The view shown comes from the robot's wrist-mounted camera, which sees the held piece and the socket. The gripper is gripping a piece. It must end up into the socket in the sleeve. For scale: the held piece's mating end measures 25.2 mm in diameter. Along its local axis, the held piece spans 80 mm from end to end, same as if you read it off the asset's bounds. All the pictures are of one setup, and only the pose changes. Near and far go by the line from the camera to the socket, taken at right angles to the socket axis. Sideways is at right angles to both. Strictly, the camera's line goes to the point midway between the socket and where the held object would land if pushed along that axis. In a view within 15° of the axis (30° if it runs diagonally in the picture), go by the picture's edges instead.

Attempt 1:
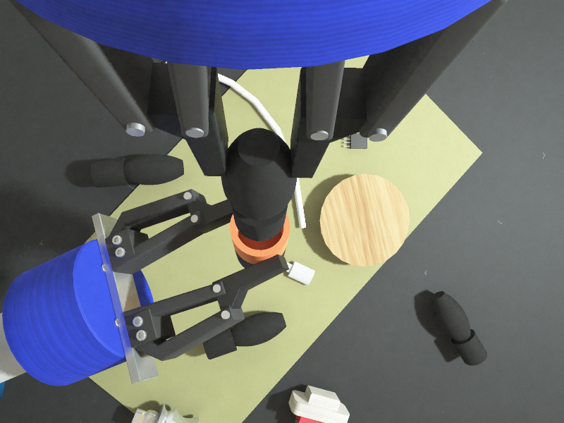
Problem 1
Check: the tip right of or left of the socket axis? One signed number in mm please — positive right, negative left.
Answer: 0.0
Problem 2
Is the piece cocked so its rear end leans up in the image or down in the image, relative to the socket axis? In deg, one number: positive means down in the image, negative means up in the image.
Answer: 0.0
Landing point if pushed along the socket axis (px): (260, 226)

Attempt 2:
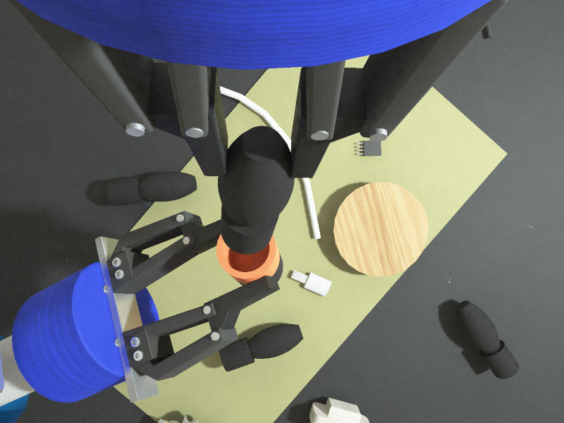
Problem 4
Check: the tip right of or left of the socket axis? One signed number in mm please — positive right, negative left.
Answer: 3.8
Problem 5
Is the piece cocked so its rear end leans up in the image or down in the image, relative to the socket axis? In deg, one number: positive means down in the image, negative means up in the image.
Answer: -5.9
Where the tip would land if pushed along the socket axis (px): (253, 241)

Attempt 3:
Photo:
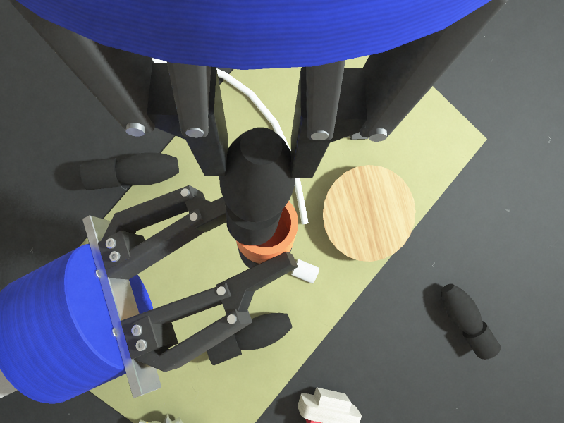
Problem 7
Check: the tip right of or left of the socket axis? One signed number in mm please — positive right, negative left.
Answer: -6.6
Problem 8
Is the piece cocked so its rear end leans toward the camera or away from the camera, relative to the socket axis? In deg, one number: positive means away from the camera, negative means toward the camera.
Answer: 1.9
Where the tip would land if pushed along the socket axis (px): (252, 222)

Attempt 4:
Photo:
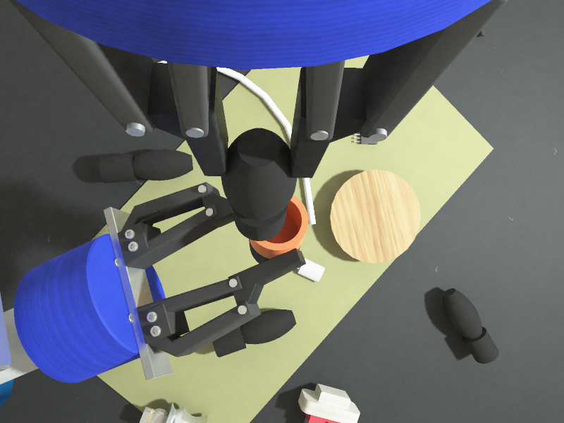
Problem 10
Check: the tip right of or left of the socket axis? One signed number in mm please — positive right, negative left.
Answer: -9.1
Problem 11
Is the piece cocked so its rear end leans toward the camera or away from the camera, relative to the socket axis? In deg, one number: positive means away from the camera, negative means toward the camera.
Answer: 0.0
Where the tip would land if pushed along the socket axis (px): (260, 223)

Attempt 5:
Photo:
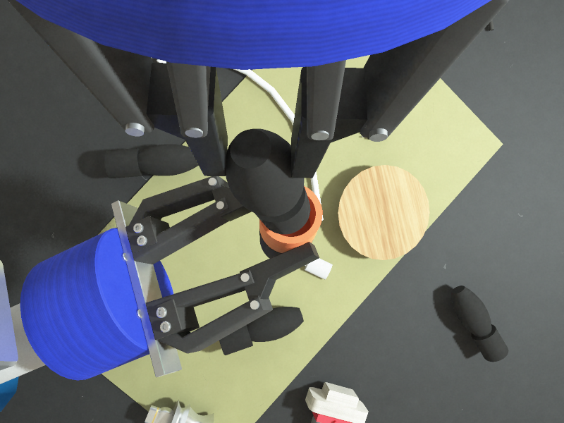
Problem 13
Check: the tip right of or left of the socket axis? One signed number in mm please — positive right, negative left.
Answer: -3.1
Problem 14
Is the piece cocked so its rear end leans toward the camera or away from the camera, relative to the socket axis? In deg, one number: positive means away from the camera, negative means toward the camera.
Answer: -4.9
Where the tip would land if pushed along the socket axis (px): (284, 214)

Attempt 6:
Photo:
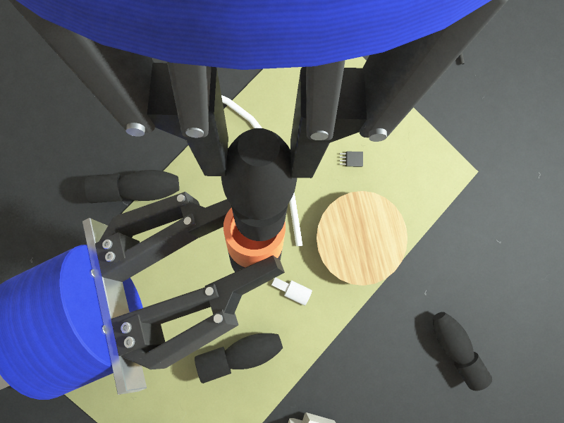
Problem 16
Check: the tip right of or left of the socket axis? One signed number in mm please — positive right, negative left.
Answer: 2.8
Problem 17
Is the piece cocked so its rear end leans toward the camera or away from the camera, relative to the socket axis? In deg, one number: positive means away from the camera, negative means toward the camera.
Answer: -5.1
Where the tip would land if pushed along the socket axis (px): (259, 225)

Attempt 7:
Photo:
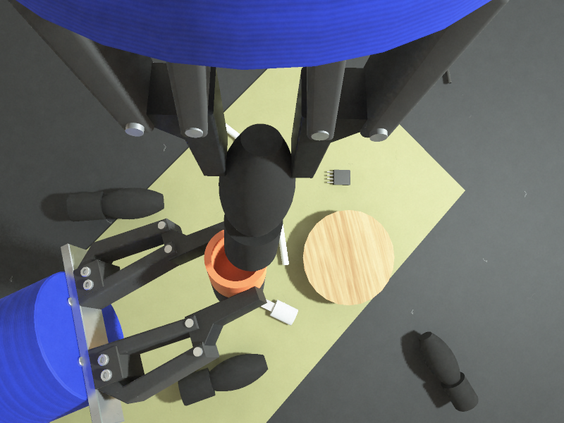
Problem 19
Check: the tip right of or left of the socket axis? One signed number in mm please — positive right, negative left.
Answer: 7.4
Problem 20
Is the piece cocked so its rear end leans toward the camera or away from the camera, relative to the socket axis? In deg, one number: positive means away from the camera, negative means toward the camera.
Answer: 7.6
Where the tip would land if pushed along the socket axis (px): (250, 257)

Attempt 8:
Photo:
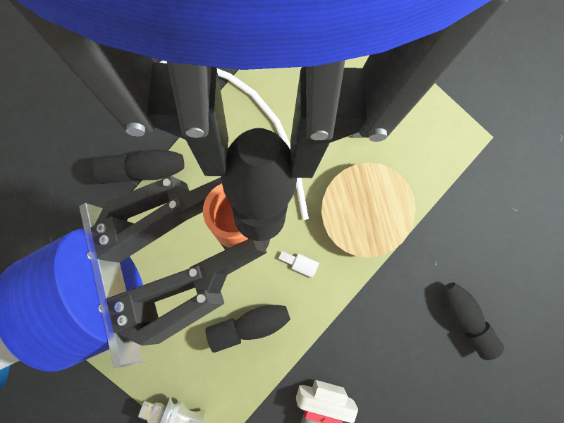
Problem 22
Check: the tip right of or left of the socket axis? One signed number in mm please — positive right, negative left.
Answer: 11.3
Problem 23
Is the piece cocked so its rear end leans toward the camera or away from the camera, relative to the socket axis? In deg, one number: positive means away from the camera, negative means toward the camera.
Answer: -2.4
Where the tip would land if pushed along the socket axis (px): (262, 224)
